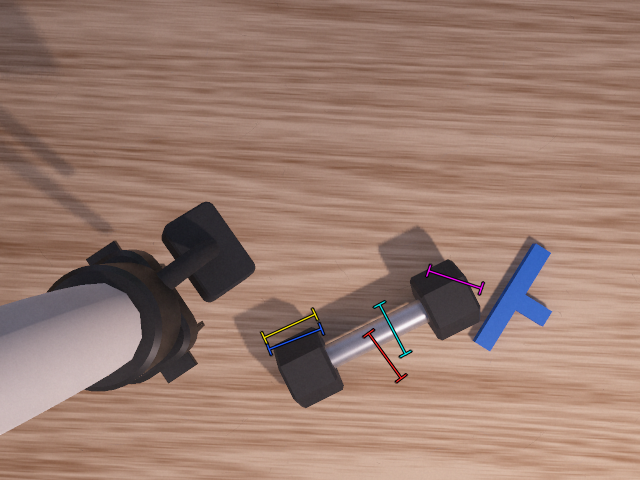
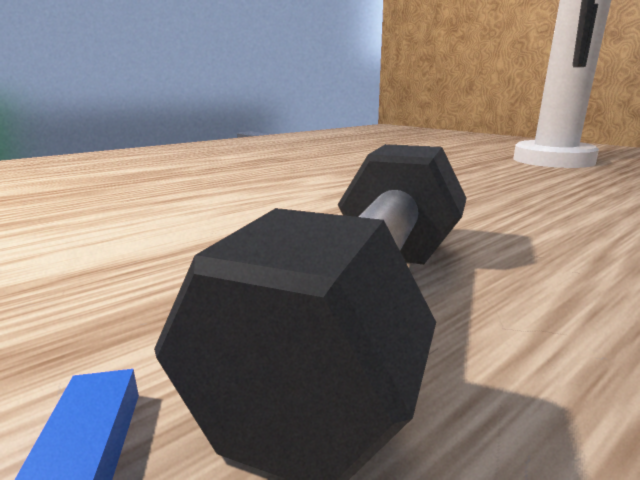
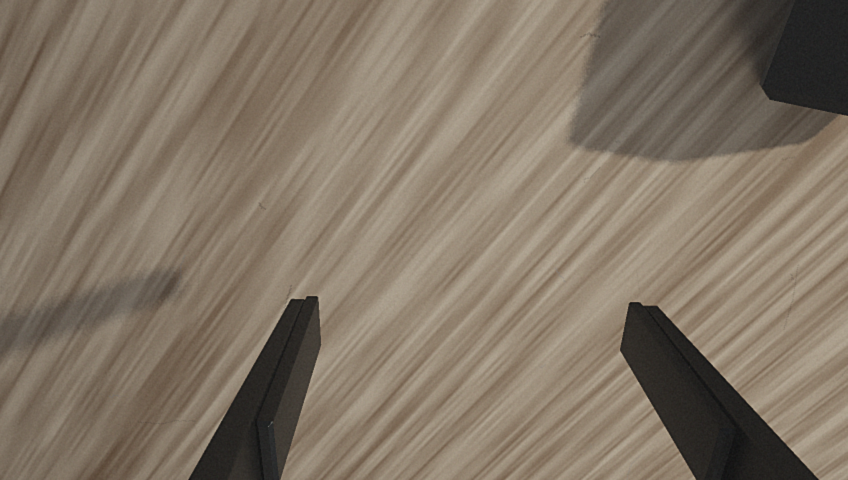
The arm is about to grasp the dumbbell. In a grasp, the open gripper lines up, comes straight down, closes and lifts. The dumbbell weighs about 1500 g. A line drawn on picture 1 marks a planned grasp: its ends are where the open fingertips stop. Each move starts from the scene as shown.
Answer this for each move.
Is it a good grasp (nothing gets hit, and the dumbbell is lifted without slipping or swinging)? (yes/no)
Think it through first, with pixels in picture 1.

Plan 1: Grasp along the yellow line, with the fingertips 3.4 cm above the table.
Open fingertips: (264, 337) and (315, 314)
Way in: clear.
Between the pads: nothing. They close 0.8 cm to the side of it.
Answer: no

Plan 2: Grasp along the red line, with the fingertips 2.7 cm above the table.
Open fingertips: (368, 333) and (401, 378)
Way in: a finger hits the dumbbell at (365, 337).
Answer: no
